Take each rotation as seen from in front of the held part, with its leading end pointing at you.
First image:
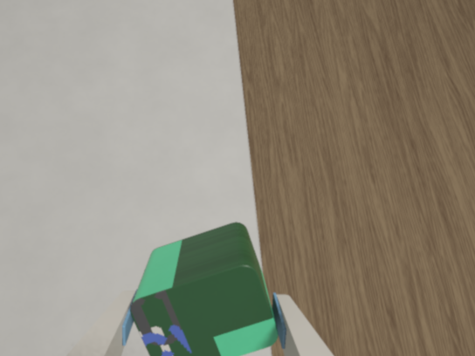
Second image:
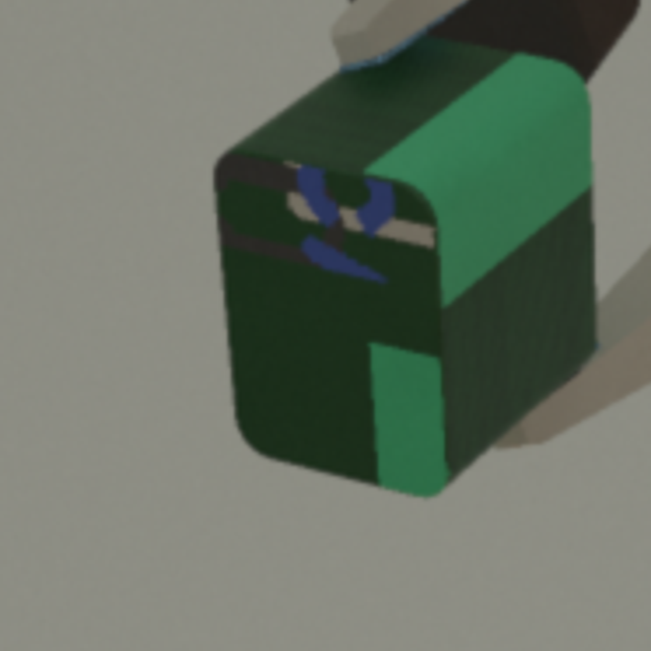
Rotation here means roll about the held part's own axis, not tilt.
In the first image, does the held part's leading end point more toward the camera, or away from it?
away
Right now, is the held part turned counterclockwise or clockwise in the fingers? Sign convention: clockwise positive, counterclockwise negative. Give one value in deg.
21.5
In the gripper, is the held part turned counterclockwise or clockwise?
clockwise
